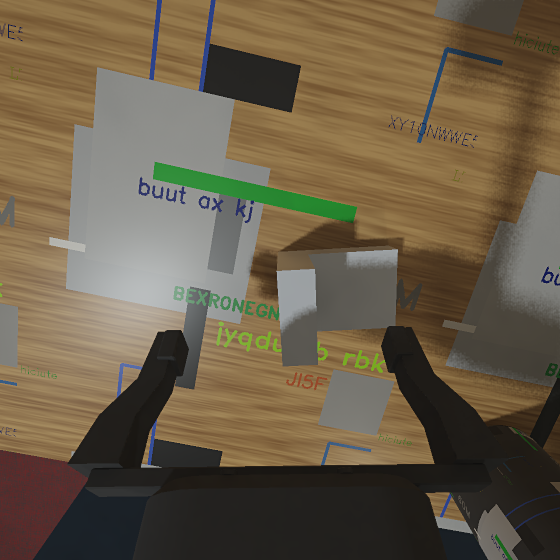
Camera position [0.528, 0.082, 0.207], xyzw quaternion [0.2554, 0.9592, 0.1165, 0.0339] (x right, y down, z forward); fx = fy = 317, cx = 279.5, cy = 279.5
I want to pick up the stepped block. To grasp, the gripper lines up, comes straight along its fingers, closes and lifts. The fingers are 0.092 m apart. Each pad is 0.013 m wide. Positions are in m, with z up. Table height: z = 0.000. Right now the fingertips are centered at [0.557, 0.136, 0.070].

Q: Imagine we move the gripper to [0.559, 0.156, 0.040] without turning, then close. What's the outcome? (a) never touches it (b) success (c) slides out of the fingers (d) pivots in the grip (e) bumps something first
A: b

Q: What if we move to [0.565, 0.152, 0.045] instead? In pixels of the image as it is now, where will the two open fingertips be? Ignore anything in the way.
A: [204, 349] and [369, 346]

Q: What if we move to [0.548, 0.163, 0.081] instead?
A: [228, 389] and [435, 386]

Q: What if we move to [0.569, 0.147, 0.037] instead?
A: [197, 340] and [355, 338]
